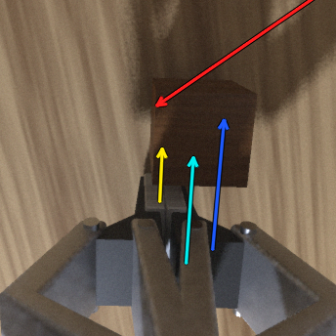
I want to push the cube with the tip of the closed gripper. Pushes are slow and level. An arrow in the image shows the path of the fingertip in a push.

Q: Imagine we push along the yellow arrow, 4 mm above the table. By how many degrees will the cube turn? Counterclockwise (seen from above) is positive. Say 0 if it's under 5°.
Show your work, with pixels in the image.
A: The push goes from [159, 201] to [162, 149].
In the image, it goes mostly up.
The center of mass is at [195, 127]. Projected to the push's height, it's at [190, 119].
The push's line passes left of the center of mass.
Pushing up, left of the center of mass, turns it clockwise.
Answer: -17
